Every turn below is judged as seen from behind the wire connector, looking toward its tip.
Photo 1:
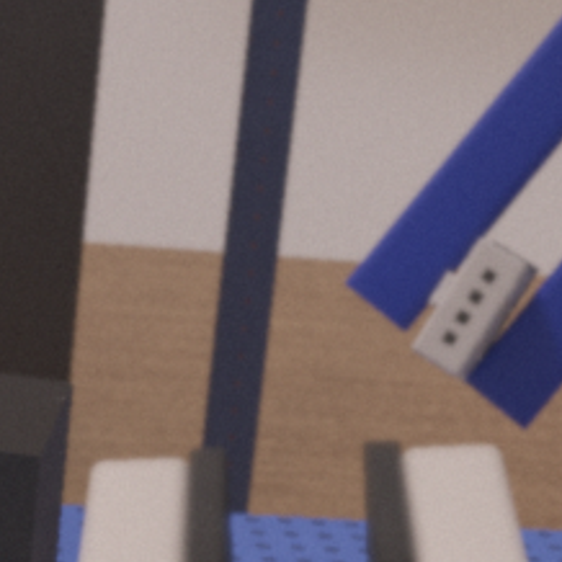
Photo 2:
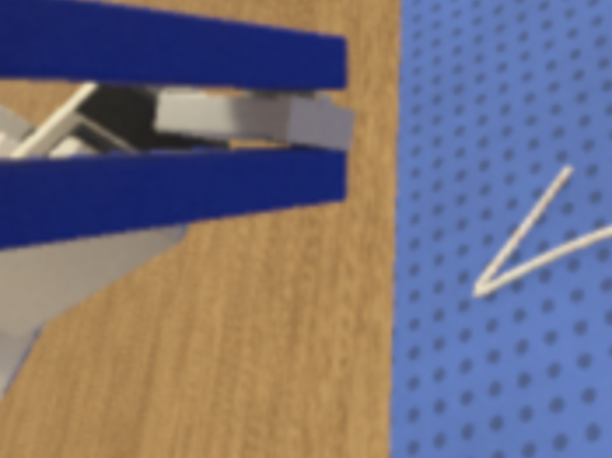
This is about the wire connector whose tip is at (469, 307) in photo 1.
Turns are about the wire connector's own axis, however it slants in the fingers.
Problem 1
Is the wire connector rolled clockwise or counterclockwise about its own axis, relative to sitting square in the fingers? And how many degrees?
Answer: 7° clockwise

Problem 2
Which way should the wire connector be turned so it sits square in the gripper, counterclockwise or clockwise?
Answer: Counterclockwise
